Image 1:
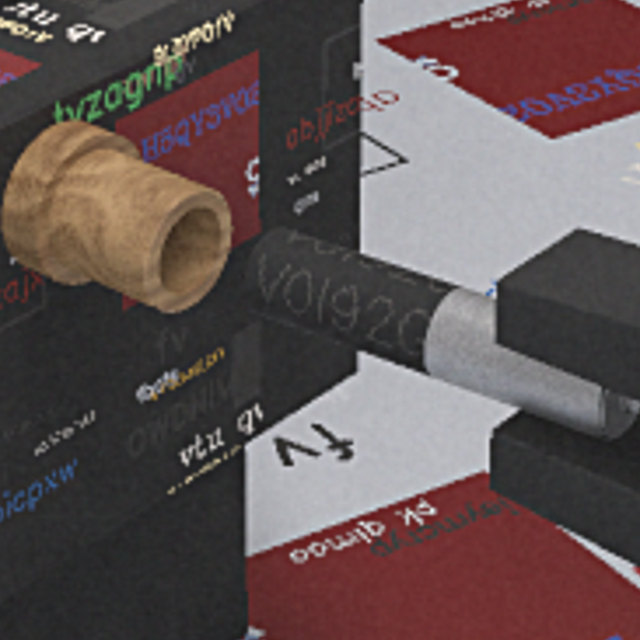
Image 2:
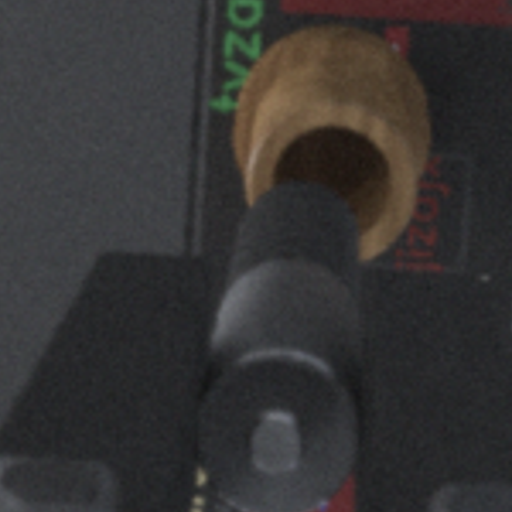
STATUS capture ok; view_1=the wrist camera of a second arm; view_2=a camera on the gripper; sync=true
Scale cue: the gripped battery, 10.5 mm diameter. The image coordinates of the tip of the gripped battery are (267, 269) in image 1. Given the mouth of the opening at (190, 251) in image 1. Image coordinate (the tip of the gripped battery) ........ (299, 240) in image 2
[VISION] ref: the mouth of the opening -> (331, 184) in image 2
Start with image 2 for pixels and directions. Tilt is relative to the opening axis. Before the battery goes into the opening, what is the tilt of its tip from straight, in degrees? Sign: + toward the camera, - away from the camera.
-4°
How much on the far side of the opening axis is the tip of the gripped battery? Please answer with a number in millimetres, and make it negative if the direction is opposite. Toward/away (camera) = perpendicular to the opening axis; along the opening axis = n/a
1.0
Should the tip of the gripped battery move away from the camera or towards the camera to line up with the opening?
Towards
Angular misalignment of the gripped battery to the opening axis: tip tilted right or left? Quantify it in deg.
Right, 1°
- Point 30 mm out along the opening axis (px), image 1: (398, 339)
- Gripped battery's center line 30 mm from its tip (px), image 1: (502, 351)
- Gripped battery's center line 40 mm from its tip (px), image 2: (279, 412)
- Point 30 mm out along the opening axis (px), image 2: (331, 308)
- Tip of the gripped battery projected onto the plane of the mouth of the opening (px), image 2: (301, 194)
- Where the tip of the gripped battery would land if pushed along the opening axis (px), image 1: (184, 234)
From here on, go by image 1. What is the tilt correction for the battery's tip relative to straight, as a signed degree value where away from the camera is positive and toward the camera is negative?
+3°
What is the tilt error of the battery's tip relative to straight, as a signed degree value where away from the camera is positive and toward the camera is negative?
-3°
